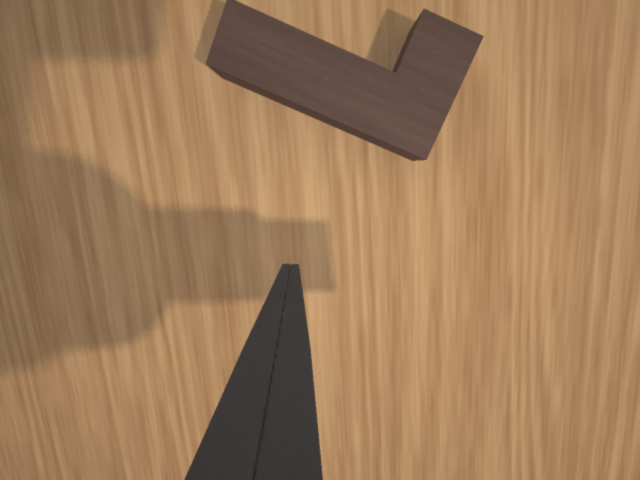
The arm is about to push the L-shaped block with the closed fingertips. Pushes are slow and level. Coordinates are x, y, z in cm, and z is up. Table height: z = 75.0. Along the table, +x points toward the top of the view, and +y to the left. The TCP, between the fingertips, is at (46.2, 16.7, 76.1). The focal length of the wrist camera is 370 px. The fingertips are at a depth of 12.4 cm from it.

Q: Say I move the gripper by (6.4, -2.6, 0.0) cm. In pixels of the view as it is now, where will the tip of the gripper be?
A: (374, 64)

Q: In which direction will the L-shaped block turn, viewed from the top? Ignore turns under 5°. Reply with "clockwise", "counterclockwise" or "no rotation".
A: counterclockwise

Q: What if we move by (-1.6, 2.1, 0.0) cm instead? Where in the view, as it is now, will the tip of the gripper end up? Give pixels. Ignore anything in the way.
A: (230, 314)

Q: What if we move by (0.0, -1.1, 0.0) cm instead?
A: (322, 270)
